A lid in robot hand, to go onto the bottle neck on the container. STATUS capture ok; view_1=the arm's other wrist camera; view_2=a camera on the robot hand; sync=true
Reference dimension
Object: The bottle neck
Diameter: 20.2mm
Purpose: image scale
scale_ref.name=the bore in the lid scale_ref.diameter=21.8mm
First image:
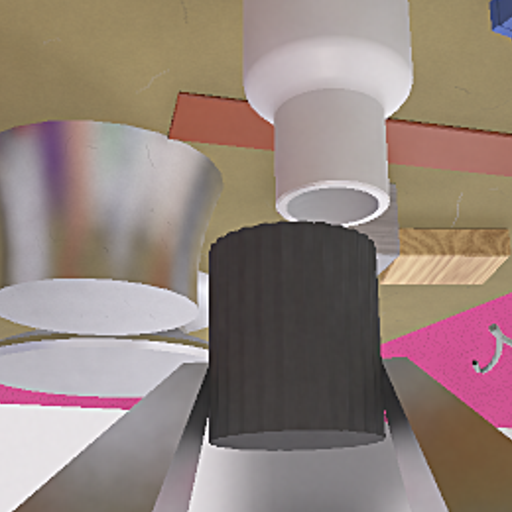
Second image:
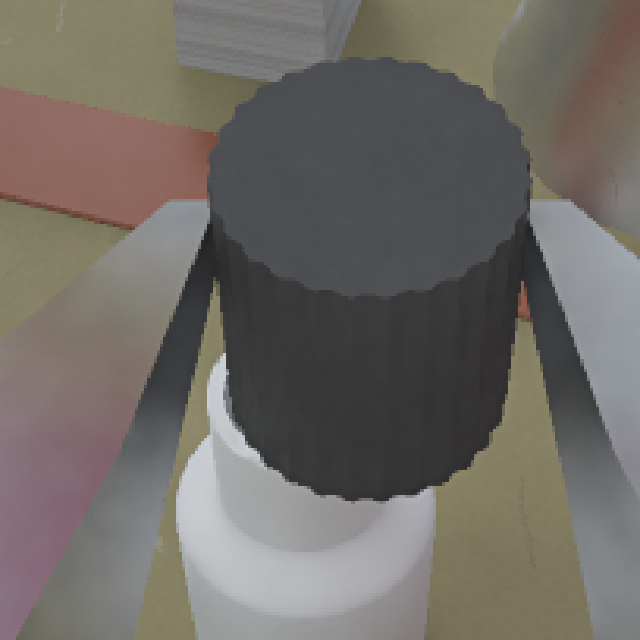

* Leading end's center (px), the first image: [292, 252]
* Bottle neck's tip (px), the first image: [332, 207]
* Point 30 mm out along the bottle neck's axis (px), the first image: [338, 372]
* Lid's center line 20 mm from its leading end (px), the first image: [295, 369]
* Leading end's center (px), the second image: [368, 383]
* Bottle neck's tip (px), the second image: [300, 391]
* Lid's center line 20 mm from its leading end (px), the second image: [369, 256]
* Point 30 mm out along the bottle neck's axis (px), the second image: [291, 207]
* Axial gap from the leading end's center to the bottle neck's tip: 0.0107 m
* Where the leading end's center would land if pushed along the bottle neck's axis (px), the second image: [367, 441]
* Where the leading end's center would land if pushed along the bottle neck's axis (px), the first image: [291, 193]

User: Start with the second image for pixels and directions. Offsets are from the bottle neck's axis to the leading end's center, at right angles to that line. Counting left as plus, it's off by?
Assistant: -7.1 mm

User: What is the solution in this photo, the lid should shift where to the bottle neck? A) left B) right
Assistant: A

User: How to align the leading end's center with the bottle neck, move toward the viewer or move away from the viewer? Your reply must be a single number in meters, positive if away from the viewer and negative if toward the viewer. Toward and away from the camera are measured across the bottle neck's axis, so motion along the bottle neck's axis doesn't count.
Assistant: +0.0066

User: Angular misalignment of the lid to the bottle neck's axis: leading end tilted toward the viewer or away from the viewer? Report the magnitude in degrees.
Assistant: 0°

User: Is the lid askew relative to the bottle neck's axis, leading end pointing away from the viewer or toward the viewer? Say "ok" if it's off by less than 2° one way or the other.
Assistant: ok
